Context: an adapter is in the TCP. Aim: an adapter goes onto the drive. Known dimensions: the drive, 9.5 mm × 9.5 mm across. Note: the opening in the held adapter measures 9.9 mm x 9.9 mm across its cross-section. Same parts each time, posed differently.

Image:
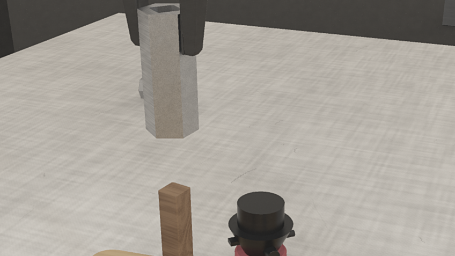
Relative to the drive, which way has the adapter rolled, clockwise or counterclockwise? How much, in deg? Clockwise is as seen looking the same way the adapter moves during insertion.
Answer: clockwise, 28°
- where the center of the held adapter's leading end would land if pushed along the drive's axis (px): (175, 186)
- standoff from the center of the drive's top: 24.6 mm

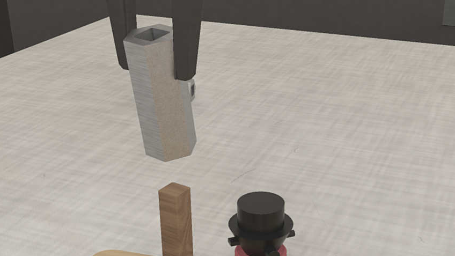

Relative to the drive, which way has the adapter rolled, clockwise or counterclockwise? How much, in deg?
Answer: clockwise, 6°
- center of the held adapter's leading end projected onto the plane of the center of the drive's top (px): (174, 189)
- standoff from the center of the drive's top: 17.9 mm

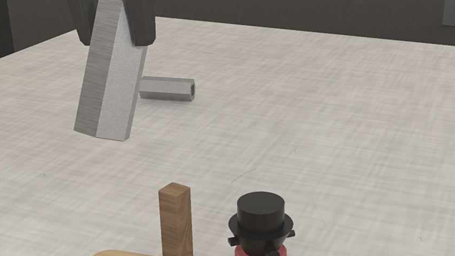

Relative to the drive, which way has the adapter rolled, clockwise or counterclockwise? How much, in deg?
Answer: counterclockwise, 1°
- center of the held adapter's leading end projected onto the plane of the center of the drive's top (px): (109, 211)
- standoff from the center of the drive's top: 31.3 mm

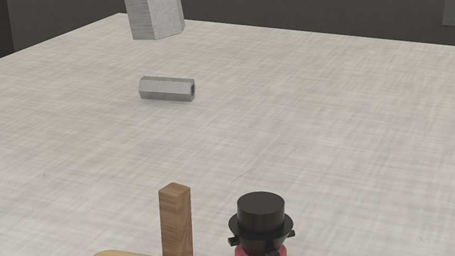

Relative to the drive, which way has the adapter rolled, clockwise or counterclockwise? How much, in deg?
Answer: counterclockwise, 2°
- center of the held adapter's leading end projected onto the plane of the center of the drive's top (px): (169, 187)
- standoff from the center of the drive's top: 63.0 mm

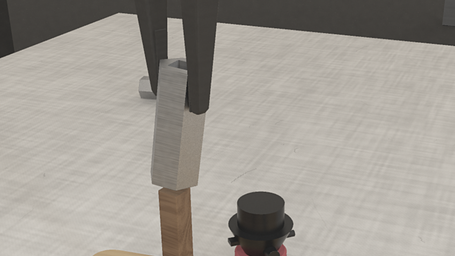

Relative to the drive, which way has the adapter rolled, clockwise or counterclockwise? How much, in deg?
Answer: counterclockwise, 13°
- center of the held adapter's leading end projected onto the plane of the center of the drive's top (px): (174, 189)
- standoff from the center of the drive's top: 4.4 mm

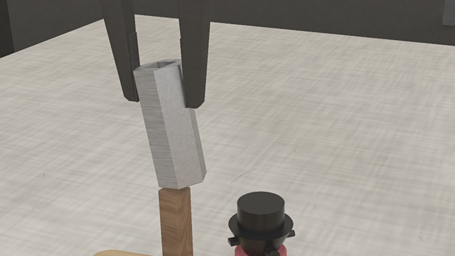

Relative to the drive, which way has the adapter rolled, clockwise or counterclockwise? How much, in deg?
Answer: clockwise, 1°
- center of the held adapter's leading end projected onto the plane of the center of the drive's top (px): (183, 187)
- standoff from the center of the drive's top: 3.5 mm

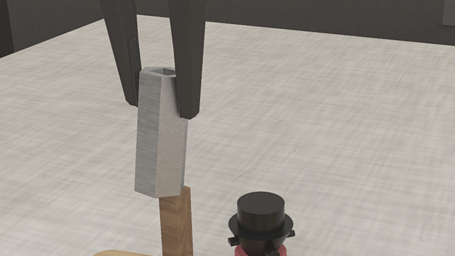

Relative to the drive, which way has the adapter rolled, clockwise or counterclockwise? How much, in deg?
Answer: 0°
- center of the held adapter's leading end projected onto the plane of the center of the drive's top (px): (159, 192)
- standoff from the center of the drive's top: 1.5 mm

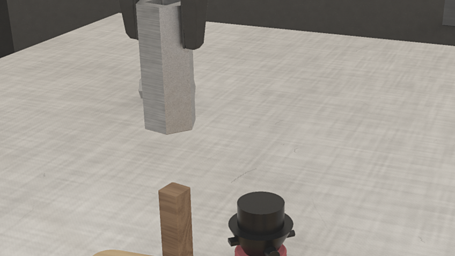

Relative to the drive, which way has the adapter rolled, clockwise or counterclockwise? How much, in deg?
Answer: 0°
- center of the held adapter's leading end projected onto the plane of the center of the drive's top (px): (174, 189)
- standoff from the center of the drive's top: 27.8 mm
